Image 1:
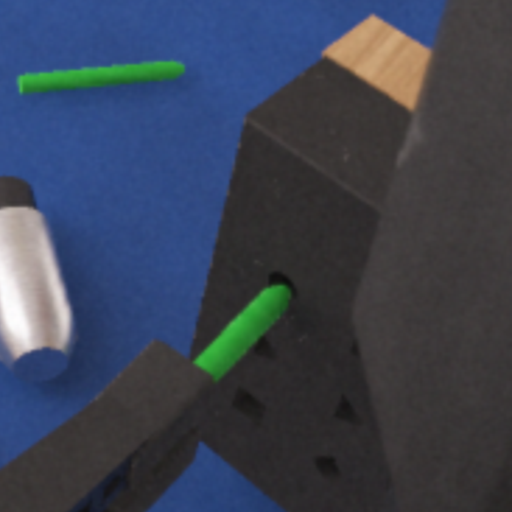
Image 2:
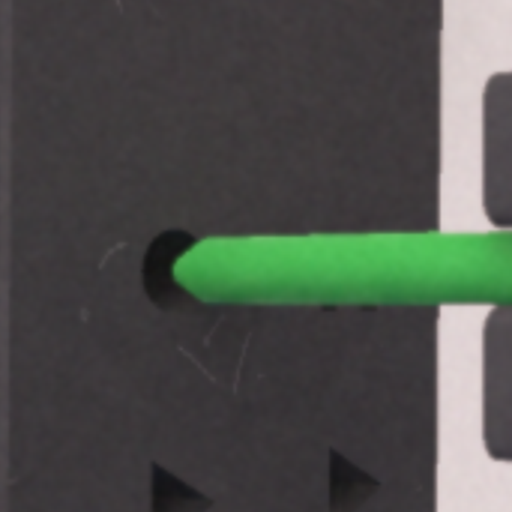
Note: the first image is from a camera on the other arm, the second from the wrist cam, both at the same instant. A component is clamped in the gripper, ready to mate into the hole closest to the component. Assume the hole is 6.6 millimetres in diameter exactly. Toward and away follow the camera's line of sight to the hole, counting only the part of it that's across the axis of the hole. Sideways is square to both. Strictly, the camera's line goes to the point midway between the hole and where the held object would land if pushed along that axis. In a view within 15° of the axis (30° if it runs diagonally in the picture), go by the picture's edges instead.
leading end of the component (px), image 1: (284, 290)
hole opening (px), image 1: (282, 287)
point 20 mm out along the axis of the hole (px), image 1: (210, 347)
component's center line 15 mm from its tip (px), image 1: (237, 338)
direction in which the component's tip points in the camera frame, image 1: [0.69, -0.50, 0.52]
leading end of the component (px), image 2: (183, 271)
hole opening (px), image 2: (175, 271)
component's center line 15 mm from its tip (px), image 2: (329, 269)
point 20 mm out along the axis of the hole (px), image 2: (355, 272)
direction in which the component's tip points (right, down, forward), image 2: [-0.78, 0.00, 0.62]
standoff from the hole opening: 0.3 mm
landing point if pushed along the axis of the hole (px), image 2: (181, 271)
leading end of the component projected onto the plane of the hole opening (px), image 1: (285, 289)

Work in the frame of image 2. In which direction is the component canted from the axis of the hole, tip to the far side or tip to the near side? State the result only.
near side

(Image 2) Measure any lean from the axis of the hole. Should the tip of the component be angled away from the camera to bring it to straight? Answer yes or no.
yes
